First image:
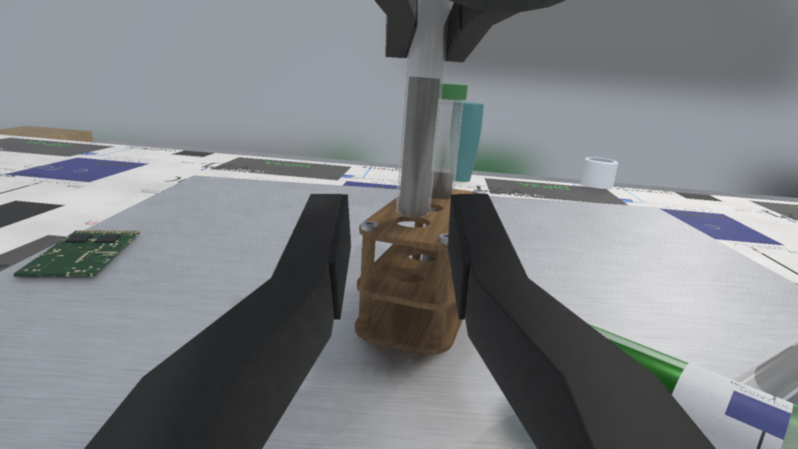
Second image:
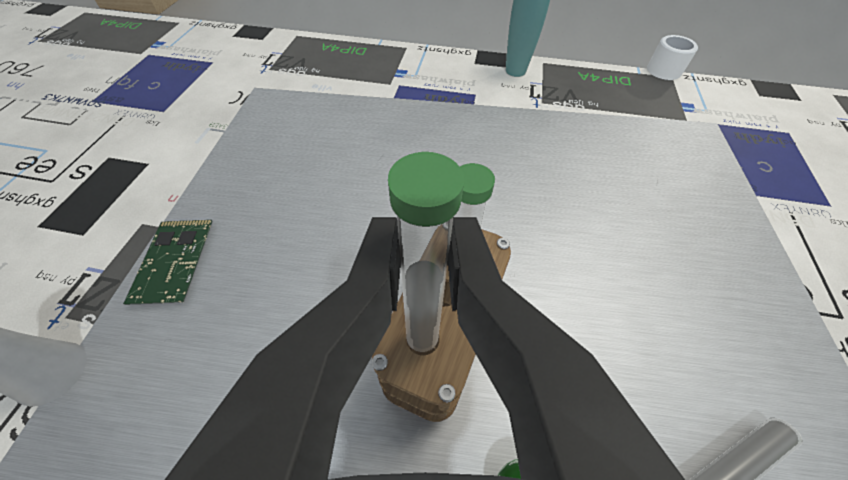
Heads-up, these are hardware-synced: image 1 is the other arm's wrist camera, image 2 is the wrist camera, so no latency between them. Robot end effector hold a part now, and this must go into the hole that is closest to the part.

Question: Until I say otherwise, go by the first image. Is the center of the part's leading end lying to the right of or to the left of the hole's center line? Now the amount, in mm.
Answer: 0 mm
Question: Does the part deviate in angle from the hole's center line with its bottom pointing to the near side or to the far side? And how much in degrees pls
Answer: Near side, 0.1°
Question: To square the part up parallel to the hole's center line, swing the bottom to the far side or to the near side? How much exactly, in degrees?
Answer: Far side, 0.1°
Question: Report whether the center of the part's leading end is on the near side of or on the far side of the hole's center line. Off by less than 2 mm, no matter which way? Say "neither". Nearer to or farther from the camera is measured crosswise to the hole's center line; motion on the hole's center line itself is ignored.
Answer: neither
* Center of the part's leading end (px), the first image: (412, 214)
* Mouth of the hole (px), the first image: (412, 221)
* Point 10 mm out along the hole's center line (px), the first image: (414, 197)
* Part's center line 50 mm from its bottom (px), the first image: (424, 82)
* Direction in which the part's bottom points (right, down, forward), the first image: [-0.08, 0.95, 0.30]
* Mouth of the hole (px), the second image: (422, 338)
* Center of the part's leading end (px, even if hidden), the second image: (422, 336)
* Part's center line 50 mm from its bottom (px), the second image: (423, 279)
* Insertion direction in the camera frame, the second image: [0.00, 0.57, 0.82]
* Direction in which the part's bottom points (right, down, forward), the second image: [-0.01, 0.57, 0.82]
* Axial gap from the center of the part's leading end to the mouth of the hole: 3 mm
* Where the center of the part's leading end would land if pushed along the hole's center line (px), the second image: (422, 339)
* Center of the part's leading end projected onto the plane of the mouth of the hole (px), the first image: (412, 221)
